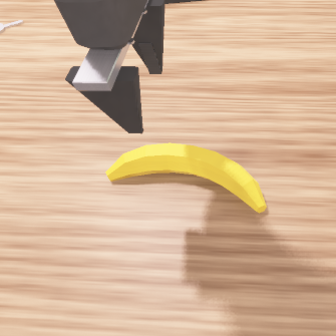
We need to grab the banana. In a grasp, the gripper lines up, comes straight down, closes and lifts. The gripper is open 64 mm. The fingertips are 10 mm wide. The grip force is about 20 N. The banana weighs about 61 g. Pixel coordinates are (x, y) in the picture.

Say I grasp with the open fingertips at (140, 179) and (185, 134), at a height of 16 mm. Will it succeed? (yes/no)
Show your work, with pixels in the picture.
Way in: clear.
The fingers overlap it by 9 mm from their tips.
They meet a corner or a slope.
That's too steep for friction to hold.
Answer: no
